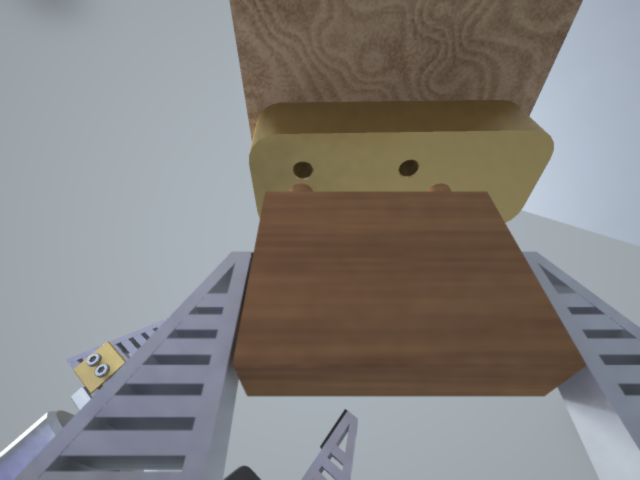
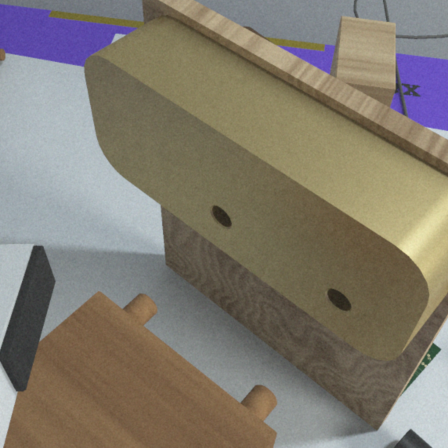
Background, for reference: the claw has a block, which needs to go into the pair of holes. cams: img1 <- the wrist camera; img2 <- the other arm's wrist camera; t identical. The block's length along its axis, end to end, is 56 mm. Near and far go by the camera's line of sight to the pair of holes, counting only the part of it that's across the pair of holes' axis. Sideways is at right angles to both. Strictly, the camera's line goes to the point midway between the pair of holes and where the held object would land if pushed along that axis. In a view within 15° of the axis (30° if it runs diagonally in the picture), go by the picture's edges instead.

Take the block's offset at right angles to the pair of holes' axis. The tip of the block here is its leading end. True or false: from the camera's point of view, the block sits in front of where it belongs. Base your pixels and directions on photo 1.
True
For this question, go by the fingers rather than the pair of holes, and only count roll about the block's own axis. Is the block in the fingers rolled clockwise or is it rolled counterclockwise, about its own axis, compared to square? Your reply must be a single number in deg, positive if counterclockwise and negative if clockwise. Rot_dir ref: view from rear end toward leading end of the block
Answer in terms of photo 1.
0
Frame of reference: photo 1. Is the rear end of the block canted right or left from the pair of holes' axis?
left
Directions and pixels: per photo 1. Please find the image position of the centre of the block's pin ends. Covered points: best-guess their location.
[369, 192]
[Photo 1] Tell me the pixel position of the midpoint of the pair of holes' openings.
[356, 169]
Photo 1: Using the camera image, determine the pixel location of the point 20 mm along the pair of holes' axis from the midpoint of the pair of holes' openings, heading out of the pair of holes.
[362, 203]
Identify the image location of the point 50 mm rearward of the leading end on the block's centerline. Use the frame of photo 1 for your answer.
[396, 352]
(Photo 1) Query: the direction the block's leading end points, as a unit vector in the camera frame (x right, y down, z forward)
[0.00, -0.72, 0.70]
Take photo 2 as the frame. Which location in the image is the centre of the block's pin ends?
[205, 345]
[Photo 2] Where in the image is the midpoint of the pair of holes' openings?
[276, 257]
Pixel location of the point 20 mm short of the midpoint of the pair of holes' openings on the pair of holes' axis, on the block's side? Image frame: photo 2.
[227, 305]
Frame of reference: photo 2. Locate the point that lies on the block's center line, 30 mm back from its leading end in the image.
[121, 433]
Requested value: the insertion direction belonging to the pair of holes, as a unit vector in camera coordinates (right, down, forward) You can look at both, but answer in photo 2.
[0.65, -0.58, 0.50]
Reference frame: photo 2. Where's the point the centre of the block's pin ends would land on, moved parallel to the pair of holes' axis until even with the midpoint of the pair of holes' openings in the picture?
[273, 278]
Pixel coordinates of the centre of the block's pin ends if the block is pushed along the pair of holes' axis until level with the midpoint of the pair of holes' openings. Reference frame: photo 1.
[358, 144]
